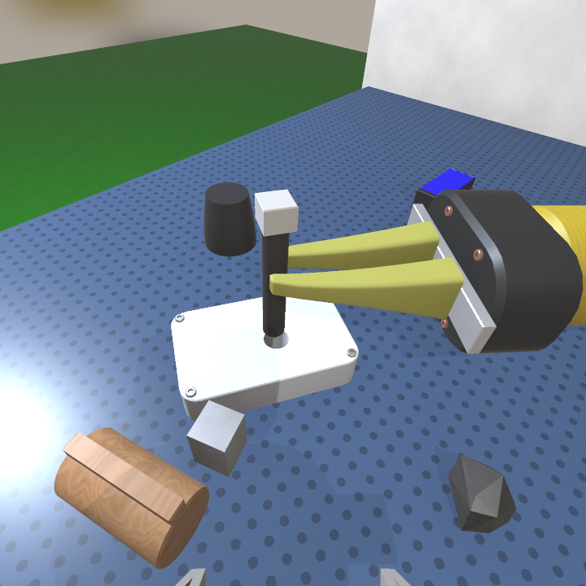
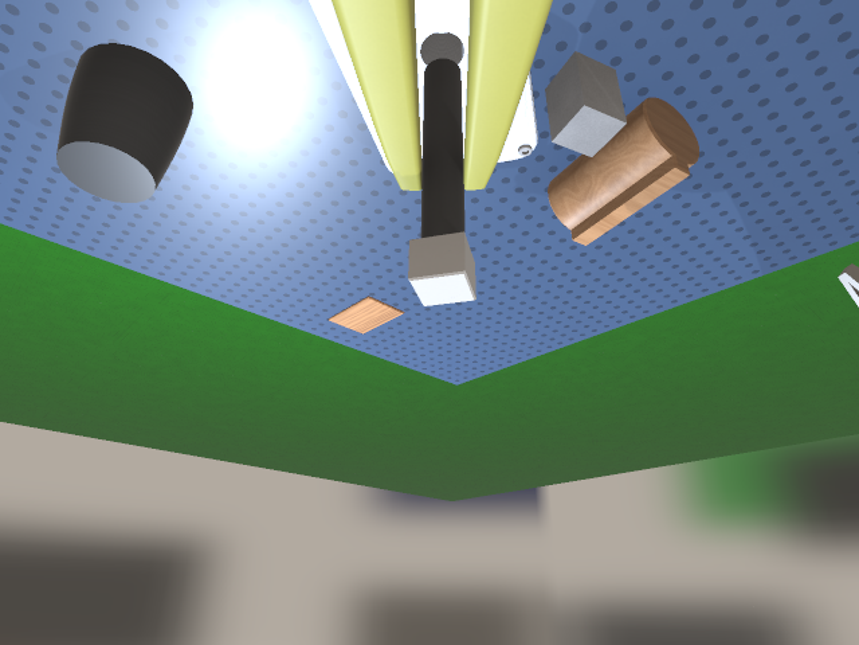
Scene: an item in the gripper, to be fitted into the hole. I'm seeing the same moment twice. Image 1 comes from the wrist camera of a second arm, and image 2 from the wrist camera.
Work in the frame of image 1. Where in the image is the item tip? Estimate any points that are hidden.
(273, 328)
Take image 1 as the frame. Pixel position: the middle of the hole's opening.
(276, 338)
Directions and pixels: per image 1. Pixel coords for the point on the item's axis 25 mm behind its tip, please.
(274, 296)
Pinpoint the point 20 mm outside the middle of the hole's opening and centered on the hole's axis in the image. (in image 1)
(276, 315)
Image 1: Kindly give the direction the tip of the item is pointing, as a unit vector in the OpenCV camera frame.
[-0.05, 0.71, 0.70]
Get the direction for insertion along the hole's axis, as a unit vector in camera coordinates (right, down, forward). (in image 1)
[-0.05, 0.71, 0.70]
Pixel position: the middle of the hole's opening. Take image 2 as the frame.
(442, 51)
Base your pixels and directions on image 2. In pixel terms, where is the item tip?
(442, 74)
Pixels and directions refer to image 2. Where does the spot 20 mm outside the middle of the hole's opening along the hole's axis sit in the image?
(442, 94)
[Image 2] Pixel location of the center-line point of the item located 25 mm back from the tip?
(442, 131)
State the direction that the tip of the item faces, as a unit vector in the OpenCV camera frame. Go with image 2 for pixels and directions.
[0.01, -0.89, 0.46]
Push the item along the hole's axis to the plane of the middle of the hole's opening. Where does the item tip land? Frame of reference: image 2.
(442, 55)
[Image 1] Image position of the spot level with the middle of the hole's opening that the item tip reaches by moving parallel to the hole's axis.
(273, 338)
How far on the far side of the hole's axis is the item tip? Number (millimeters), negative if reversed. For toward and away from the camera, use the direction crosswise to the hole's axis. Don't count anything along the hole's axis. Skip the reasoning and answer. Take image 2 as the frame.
1.6
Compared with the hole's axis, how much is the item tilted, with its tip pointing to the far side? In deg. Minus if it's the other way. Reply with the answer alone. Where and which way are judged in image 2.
0
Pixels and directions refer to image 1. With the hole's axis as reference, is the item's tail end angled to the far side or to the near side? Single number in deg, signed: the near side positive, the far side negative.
0
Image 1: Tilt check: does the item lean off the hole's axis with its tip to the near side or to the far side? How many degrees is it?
0 degrees
